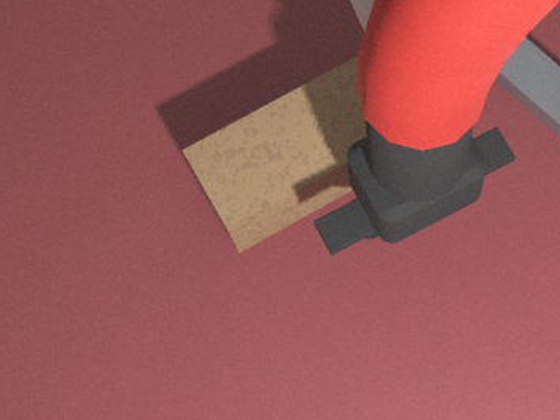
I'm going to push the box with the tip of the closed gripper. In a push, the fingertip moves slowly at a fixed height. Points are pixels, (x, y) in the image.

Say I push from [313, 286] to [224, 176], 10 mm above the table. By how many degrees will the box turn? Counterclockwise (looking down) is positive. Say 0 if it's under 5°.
-41
